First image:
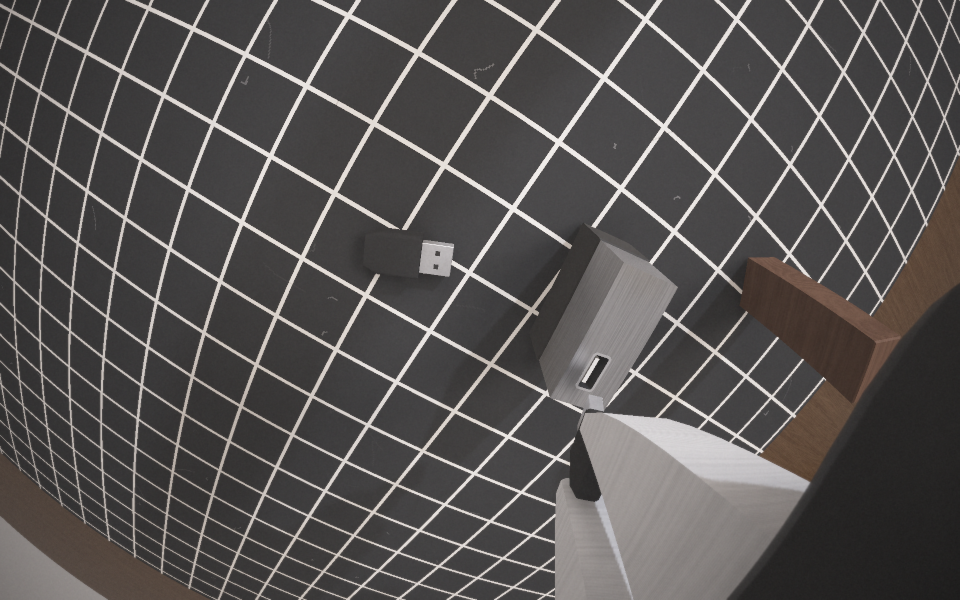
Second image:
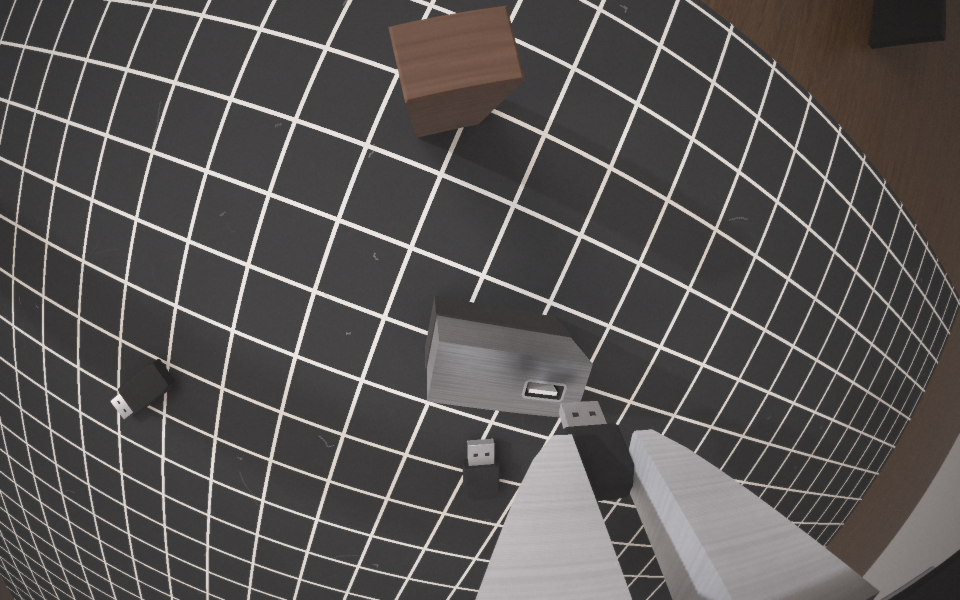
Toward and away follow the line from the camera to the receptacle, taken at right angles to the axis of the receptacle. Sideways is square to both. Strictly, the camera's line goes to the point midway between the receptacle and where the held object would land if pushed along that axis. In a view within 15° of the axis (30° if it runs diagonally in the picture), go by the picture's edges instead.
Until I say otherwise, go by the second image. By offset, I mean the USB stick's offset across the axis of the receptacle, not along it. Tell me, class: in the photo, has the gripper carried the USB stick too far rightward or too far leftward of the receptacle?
It has carried it too far rightward.
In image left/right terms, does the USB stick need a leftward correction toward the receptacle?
Yes
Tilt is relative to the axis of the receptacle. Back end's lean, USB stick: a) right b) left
b
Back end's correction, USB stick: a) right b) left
a
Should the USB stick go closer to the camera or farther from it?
Closer
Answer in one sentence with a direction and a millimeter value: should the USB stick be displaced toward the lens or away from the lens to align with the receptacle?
It should be displaced 5.2 mm toward the lens.
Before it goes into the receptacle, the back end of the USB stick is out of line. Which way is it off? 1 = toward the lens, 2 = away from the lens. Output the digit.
2
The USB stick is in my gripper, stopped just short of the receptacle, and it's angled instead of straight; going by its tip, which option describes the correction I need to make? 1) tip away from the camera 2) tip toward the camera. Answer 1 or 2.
1
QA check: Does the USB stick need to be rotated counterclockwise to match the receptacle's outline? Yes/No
No
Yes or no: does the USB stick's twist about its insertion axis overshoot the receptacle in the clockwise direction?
No
